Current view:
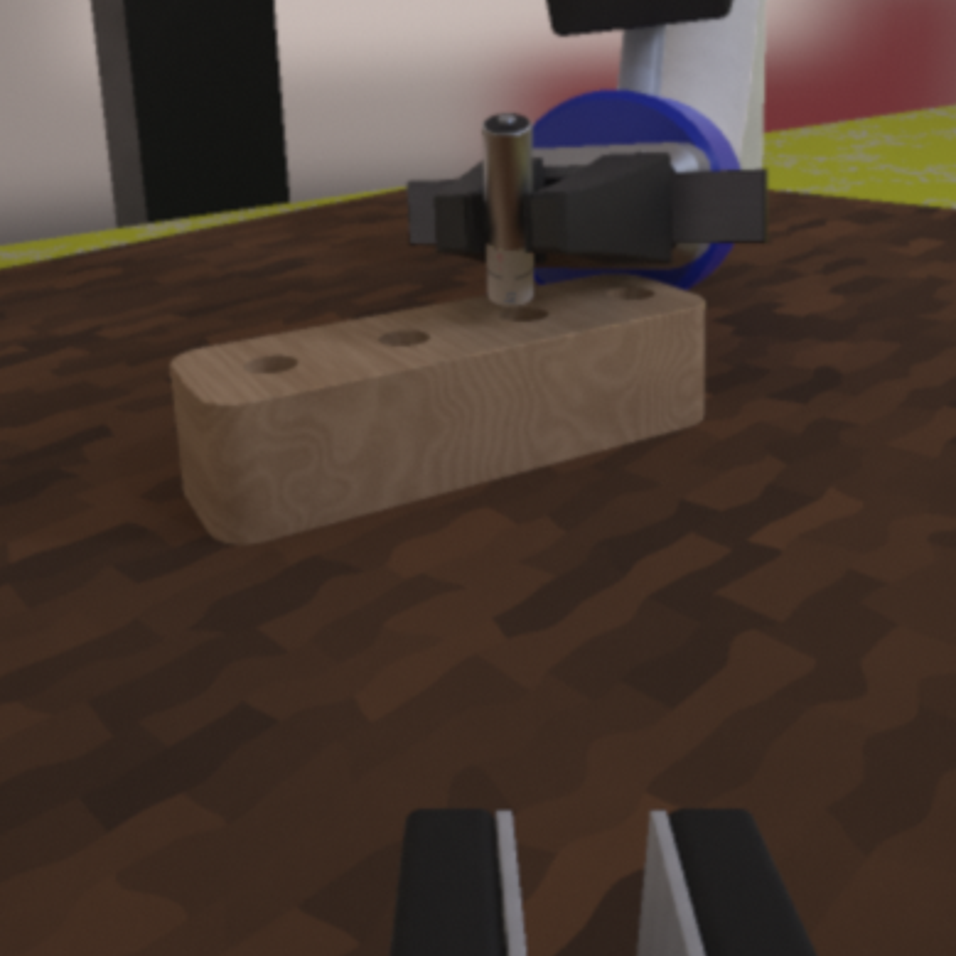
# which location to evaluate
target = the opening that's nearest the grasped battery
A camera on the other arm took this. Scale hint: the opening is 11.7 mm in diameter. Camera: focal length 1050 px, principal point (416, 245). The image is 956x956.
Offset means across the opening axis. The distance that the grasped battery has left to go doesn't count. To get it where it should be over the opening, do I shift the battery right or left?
right

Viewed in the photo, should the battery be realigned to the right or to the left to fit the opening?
Right

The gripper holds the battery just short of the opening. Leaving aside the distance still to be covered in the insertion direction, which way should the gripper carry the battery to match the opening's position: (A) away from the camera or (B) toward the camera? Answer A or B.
A

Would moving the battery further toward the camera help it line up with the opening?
No

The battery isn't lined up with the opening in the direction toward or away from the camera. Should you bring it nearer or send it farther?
Farther

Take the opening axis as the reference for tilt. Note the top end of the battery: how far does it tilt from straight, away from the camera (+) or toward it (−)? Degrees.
-19.1°
